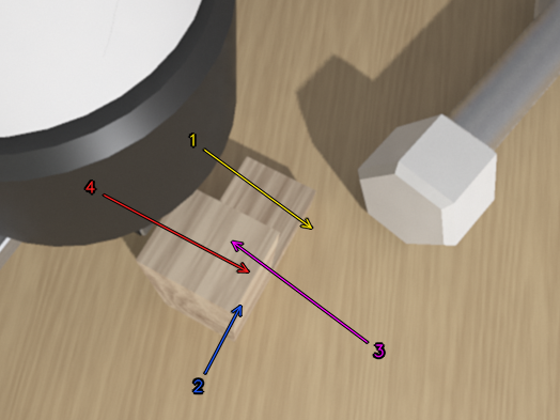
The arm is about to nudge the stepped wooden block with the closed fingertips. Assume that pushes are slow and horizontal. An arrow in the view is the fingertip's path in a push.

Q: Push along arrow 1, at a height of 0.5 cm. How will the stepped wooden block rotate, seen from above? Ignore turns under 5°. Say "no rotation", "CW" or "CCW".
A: CW
